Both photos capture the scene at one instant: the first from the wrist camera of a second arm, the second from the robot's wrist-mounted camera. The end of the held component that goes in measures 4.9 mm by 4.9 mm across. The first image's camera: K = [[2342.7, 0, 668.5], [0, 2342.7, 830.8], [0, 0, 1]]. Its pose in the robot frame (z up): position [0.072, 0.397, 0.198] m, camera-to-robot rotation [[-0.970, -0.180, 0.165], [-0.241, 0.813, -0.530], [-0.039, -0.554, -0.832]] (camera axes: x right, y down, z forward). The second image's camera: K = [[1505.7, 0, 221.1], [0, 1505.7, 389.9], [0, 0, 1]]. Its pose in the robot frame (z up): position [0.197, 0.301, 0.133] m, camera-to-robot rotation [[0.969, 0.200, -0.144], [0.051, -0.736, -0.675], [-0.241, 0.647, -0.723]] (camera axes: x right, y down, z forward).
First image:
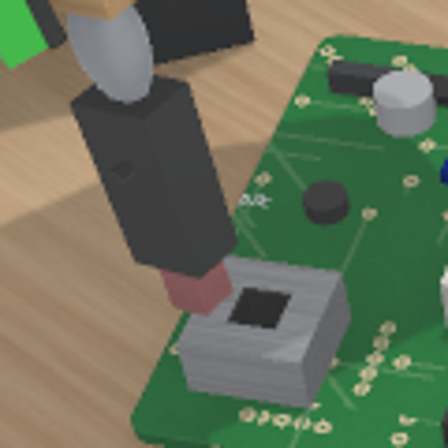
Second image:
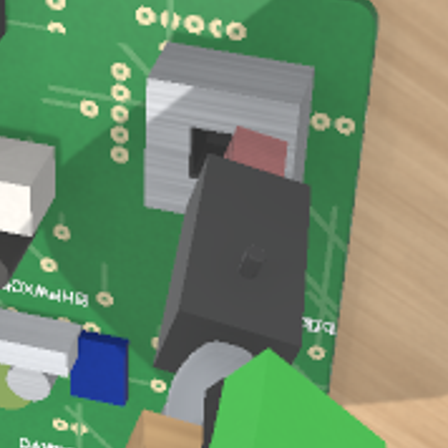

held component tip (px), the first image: (203, 300)
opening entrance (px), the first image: (259, 307)
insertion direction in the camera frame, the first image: [0.04, 0.55, 0.83]
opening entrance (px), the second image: (218, 157)
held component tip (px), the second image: (254, 152)
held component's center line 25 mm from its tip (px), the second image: (227, 351)
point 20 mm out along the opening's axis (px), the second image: (162, 281)
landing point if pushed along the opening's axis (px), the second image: (264, 127)
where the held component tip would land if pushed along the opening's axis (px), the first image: (211, 329)

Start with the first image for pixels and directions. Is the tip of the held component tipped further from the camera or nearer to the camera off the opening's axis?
nearer

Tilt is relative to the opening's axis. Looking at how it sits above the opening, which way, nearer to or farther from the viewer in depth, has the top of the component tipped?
Away from the viewer

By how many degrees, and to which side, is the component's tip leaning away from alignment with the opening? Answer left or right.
4 degrees, right

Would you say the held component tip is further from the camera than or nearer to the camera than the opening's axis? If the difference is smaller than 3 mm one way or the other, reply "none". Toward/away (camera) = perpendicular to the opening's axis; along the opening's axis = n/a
none

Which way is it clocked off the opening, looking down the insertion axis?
Clockwise

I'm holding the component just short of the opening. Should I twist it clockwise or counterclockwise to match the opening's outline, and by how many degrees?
Counterclockwise, 16 degrees.

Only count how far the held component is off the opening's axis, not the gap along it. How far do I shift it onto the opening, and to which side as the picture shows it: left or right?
5.8 mm to the right

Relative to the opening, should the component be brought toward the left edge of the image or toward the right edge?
It should be brought toward the right edge.

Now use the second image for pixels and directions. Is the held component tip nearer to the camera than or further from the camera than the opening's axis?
nearer

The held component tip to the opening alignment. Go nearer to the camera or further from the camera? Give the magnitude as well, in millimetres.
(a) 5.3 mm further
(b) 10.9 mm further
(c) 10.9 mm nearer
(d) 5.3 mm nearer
a

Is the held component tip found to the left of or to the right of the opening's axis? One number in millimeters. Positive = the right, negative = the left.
2.8

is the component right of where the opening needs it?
yes
